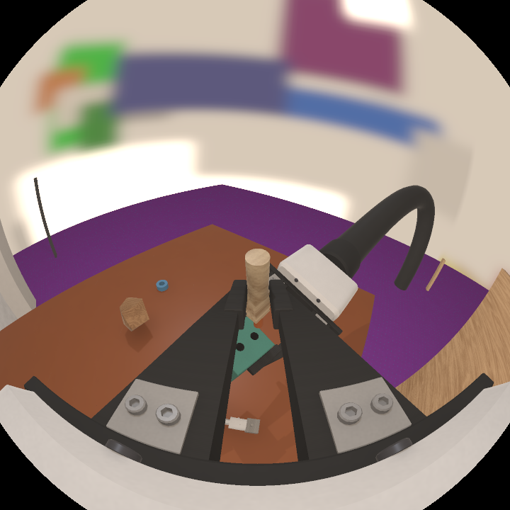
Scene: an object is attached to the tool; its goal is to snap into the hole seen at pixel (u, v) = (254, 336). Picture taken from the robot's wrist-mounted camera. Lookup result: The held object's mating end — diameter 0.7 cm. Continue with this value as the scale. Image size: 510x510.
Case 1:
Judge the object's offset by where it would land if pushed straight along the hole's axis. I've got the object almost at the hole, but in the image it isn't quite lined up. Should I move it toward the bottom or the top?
top
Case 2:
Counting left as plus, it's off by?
5.5 mm
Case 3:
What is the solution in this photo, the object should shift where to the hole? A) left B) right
B
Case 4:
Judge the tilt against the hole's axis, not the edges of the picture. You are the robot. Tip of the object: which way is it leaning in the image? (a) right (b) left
a
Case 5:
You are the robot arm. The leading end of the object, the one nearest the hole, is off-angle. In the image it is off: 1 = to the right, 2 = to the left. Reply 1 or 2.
1
